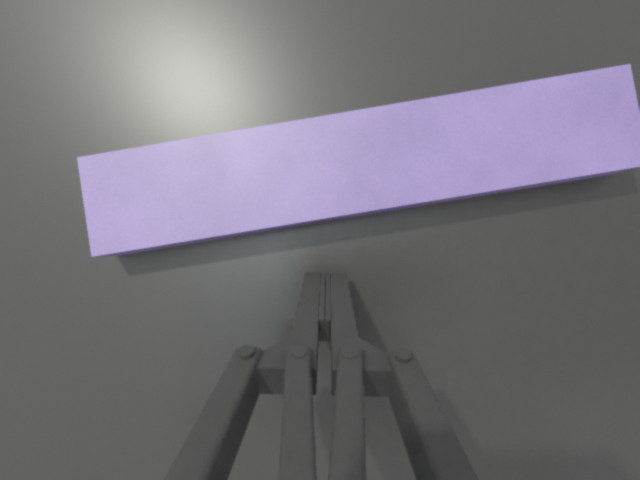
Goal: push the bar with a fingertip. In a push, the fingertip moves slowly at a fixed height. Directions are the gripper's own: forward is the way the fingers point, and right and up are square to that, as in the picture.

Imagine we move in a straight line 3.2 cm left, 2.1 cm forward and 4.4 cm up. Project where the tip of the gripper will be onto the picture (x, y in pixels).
(254, 168)

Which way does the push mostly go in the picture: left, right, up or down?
up

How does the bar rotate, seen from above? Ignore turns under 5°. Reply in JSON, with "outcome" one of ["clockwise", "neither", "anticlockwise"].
{"outcome": "clockwise"}

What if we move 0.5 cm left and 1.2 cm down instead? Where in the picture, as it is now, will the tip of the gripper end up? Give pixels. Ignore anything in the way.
(314, 304)

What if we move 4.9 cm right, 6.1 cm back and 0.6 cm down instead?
(503, 423)
